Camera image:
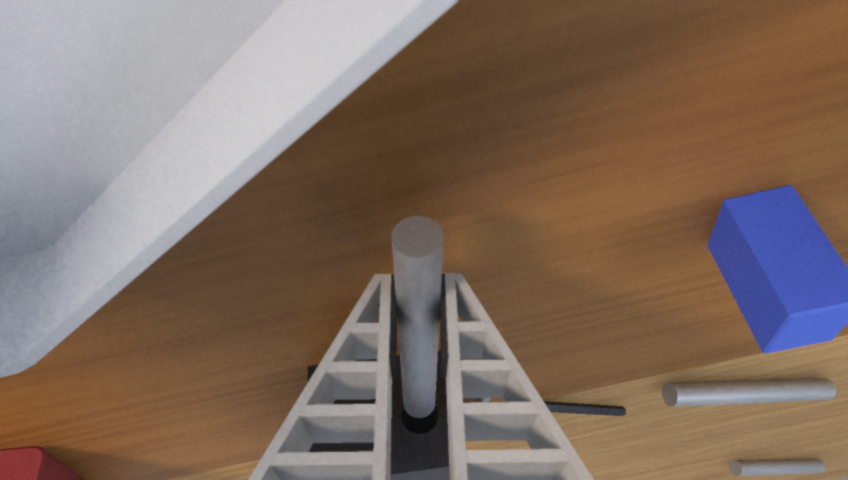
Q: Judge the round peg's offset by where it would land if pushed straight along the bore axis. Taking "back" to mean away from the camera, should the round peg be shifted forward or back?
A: forward

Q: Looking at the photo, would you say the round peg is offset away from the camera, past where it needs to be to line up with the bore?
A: Yes

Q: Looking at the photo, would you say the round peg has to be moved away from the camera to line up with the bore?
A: No
